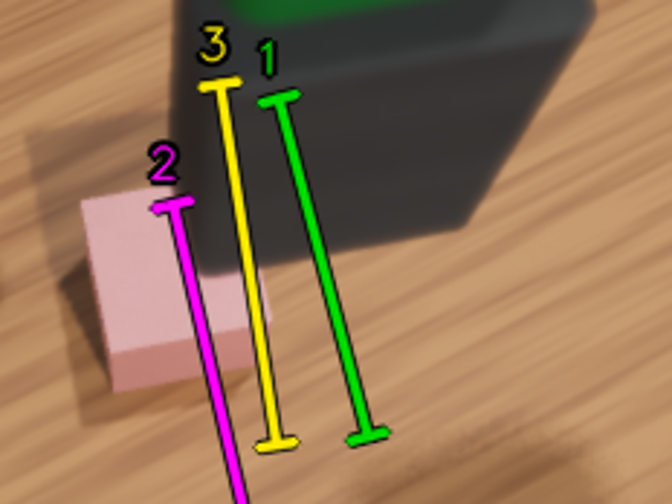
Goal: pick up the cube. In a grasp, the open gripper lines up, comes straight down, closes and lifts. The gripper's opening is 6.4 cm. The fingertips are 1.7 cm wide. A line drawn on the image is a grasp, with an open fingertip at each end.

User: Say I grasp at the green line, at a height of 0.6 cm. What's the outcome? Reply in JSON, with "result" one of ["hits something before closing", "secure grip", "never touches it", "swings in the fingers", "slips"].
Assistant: {"result": "never touches it"}
